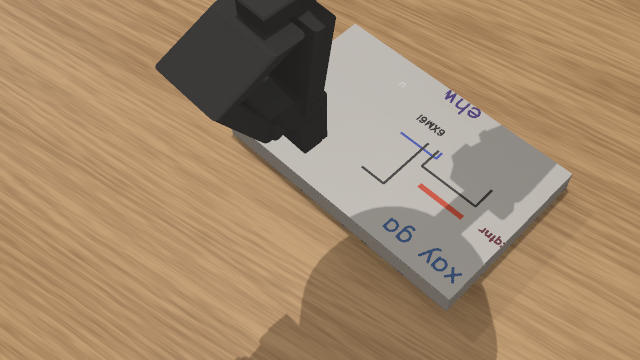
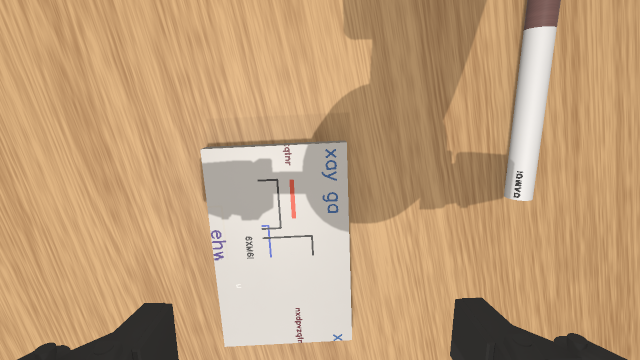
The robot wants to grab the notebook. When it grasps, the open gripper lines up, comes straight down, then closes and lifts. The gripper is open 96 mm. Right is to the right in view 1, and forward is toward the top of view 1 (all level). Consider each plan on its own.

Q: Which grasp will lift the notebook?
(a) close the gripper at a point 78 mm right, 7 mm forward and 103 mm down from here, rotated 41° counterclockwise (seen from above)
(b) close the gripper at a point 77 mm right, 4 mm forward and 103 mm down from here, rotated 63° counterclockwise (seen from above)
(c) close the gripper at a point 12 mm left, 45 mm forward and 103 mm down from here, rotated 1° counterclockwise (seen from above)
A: (c)
